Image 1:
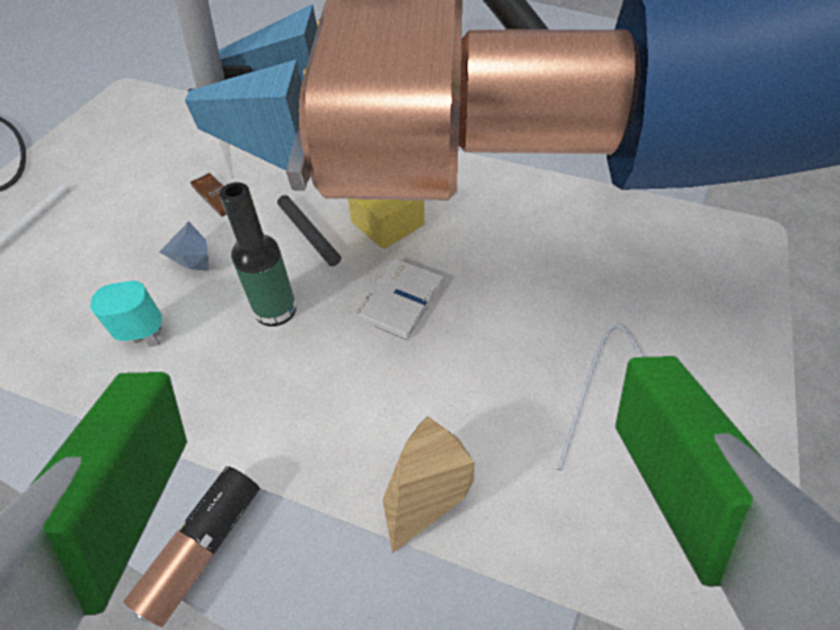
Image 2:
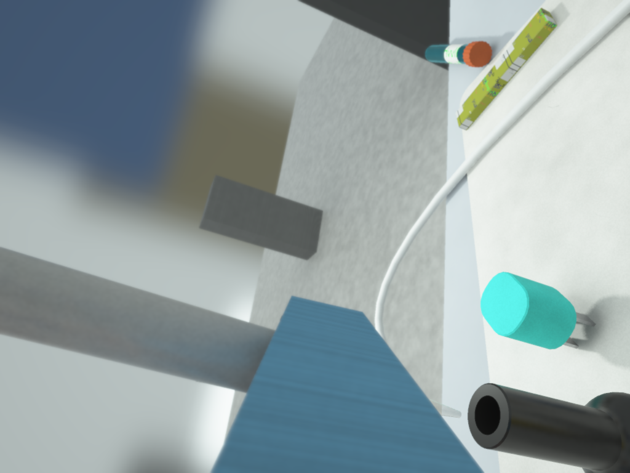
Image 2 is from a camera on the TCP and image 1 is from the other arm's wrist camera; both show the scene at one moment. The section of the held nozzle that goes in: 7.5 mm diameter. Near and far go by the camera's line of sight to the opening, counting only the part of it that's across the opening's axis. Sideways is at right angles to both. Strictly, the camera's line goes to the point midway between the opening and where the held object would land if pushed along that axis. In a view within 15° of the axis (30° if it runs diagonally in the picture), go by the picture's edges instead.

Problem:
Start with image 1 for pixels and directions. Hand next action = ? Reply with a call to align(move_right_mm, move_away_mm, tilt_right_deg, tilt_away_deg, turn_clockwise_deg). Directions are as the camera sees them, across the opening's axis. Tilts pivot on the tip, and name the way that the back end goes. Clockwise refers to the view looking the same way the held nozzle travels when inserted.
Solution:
align(-1.1, 0.9, -5, -5, 0)
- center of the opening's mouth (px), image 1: (234, 191)
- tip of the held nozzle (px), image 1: (231, 178)
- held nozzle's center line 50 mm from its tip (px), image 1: (208, 76)
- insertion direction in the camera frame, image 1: [0.00, 0.60, 0.80]
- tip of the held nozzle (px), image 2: (459, 414)
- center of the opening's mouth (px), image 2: (487, 414)
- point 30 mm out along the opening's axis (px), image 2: (378, 390)
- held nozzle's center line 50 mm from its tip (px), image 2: (270, 363)
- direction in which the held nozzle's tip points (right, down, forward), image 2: [0.85, 0.35, 0.39]
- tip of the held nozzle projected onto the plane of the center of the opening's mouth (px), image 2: (488, 420)
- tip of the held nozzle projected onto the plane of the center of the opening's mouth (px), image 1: (236, 191)
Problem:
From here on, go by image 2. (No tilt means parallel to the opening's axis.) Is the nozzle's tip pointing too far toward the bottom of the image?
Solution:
Yes
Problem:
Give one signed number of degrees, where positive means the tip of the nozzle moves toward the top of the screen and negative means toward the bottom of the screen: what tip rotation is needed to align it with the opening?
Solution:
2
